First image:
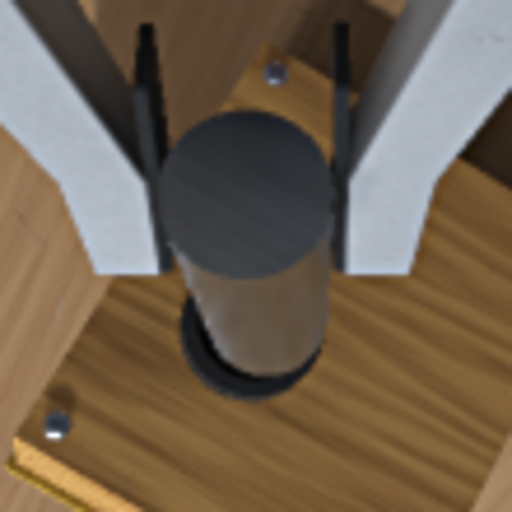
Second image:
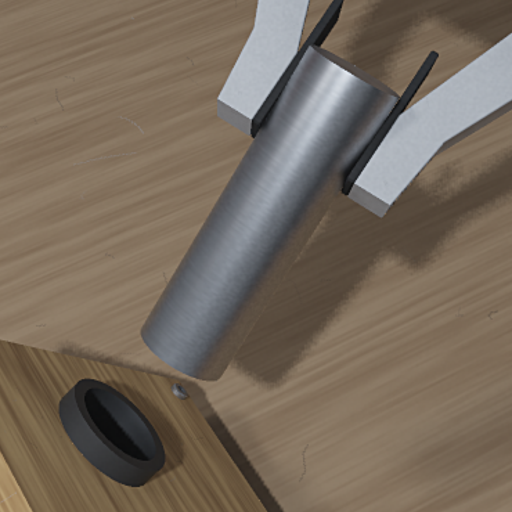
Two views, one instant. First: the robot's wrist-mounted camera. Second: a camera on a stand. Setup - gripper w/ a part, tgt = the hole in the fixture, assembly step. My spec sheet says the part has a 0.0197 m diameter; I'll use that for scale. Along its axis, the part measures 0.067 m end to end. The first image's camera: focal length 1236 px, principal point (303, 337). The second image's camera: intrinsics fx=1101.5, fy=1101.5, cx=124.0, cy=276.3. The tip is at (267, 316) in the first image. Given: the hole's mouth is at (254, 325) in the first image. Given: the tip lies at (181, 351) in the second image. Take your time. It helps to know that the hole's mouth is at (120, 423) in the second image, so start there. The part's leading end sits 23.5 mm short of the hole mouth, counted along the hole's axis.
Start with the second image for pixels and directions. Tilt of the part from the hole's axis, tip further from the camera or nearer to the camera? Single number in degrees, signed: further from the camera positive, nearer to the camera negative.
3
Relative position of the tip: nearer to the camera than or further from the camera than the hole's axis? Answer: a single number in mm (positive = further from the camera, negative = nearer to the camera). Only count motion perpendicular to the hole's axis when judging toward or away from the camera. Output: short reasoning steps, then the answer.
The second image: tip at (181, 351), hole at (120, 423)
The first image: tip at (267, 316), hole at (254, 325)
Let g be the gap along the axis, d the offset away from the second image's camera, and s the offset downward in the second image
s ≈ -1.7 mm
In the second image it looks 19.6 mm out along the axis: 0.91 g + 0.41 d = 19.6
In the first image it looks 2.5 mm out along the axis: 0.3 g + 0.8 d + 0.52 s = 2.5
Solving: g = 23.6 mm, d = -4.6 mm
Final answer: -4.6
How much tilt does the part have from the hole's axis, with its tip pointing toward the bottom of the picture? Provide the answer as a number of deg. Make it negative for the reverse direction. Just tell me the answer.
12
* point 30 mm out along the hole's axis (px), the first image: (285, 279)
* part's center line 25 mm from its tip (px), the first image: (261, 281)
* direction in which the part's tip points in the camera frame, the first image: [0.01, 0.19, 0.98]
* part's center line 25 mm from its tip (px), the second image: (241, 254)
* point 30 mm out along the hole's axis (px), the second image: (212, 332)
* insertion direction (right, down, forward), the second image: [-0.65, 0.69, 0.32]
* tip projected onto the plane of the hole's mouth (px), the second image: (109, 424)
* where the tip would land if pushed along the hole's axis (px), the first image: (244, 348)
